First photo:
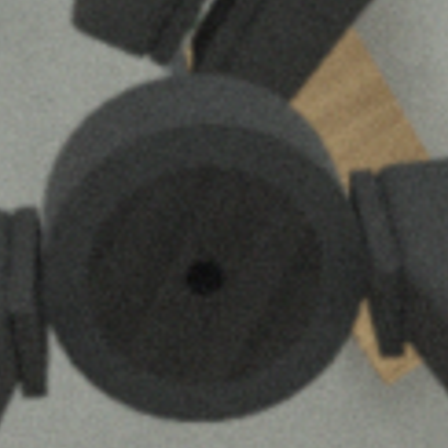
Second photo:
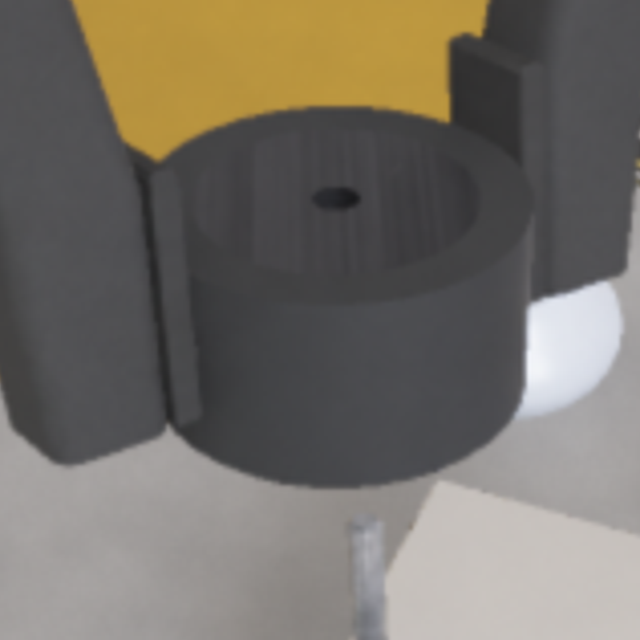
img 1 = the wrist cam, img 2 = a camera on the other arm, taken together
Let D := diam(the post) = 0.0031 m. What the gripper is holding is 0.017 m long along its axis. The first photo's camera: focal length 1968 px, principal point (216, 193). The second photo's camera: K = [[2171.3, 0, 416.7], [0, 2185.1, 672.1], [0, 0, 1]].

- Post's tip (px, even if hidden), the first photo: (183, 144)
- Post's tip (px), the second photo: (364, 519)
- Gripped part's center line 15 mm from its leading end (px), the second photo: (336, 221)
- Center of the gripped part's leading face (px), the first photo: (192, 214)
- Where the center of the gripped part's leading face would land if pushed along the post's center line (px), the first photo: (187, 163)
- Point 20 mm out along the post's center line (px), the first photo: (192, 232)
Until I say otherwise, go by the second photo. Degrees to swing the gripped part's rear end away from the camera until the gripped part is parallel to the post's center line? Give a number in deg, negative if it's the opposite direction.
6.7
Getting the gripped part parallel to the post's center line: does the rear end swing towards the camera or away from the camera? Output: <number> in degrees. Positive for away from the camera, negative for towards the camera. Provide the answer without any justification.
6.7
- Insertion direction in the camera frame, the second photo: [0.04, 0.82, 0.57]
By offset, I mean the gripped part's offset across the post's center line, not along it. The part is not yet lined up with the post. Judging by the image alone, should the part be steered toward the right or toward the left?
Toward the right
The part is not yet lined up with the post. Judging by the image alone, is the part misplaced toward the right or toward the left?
Toward the left
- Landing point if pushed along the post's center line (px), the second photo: (347, 509)
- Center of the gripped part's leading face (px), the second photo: (340, 383)
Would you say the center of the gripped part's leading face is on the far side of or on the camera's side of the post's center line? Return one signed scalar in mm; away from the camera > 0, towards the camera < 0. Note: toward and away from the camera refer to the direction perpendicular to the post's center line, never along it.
1.8
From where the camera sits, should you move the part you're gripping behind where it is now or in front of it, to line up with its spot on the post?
In front
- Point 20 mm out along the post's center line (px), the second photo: (351, 303)
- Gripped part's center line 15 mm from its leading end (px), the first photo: (203, 269)
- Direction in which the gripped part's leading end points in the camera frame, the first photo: [-0.08, -0.34, 0.94]
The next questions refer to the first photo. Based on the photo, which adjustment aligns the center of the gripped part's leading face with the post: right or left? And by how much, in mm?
Left, 0.2 mm
